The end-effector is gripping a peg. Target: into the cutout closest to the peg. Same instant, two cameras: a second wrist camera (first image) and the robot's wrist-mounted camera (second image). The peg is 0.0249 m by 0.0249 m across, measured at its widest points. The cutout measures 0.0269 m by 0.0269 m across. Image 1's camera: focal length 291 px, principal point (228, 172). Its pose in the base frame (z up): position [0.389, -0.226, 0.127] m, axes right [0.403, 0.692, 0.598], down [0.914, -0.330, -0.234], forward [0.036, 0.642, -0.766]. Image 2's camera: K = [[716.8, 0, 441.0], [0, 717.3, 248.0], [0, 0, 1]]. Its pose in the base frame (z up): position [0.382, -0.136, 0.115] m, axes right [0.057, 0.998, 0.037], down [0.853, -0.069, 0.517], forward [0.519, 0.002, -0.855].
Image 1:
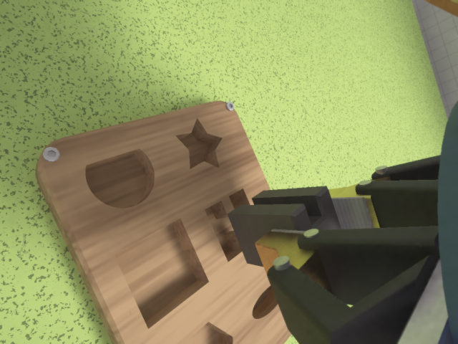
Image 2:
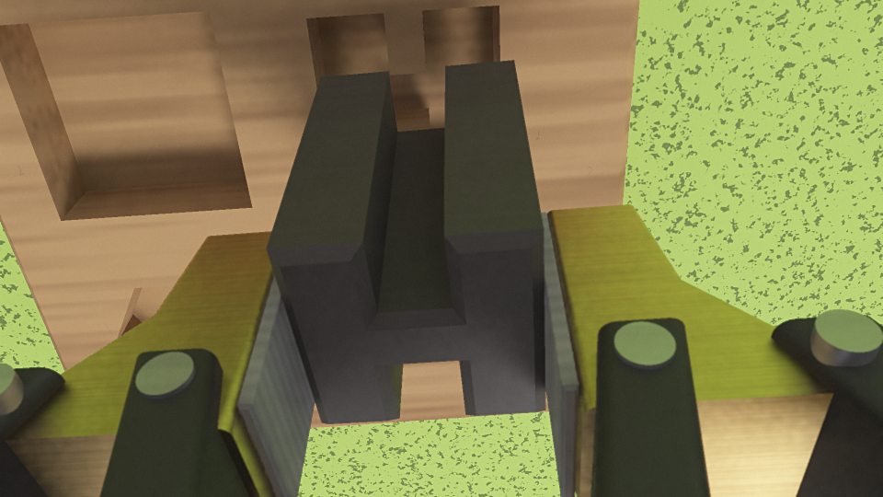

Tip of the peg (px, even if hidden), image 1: (253, 225)
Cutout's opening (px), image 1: (236, 223)
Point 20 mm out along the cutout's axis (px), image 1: (263, 218)
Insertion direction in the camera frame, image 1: [-0.60, 0.23, 0.77]
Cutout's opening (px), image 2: (410, 104)
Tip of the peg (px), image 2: (427, 148)
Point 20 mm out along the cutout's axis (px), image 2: (410, 160)
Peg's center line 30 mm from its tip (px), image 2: (421, 291)
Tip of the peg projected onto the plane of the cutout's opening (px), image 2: (426, 123)
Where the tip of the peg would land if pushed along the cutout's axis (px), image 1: (241, 227)
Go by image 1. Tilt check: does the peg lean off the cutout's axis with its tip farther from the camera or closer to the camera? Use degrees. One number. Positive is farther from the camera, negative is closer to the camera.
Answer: 0
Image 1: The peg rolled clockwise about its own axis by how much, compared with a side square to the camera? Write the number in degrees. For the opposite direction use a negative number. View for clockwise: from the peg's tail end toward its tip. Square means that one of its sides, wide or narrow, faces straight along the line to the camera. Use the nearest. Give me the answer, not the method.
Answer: -31
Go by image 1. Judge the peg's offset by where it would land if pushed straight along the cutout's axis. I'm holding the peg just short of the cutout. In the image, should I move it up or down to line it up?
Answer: up
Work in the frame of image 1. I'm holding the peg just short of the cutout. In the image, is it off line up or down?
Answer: down
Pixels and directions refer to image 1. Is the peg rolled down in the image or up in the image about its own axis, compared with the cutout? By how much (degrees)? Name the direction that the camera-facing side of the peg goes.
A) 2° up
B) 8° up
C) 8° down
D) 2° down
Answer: D
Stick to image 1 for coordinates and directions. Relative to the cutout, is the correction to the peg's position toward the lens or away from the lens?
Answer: Toward the lens
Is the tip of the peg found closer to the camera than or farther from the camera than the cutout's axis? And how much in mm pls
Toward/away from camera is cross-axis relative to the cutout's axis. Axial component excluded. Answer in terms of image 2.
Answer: Farther, 3.1 mm
